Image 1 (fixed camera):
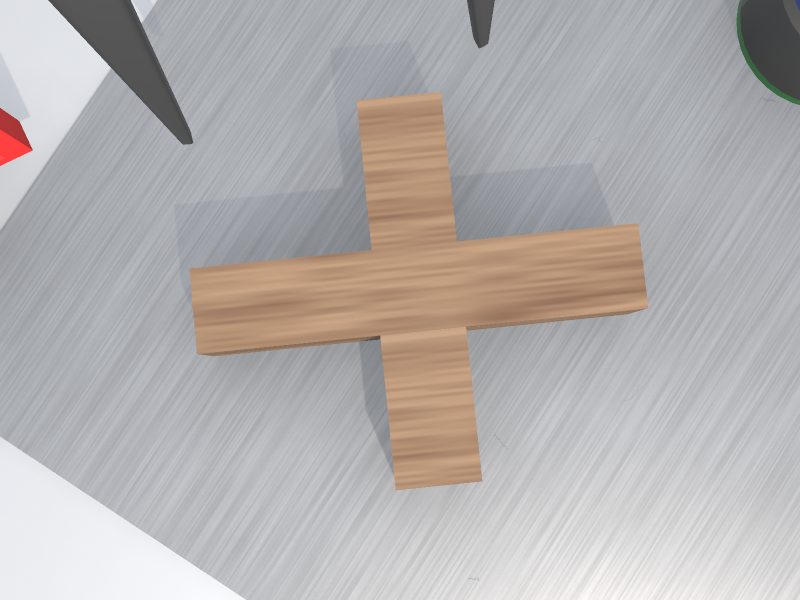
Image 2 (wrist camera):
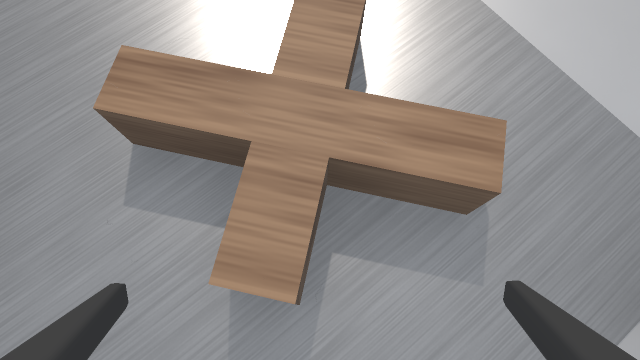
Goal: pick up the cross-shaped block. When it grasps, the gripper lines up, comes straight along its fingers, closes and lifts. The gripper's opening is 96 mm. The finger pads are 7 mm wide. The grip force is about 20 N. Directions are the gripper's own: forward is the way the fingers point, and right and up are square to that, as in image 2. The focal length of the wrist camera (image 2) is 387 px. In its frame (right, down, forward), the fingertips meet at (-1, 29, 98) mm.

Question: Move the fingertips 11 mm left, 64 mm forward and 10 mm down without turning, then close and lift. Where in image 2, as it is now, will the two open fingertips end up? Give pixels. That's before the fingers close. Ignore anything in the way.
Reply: (176, 227) and (404, 226)

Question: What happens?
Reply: It's held firmly, and lifts cleanly.
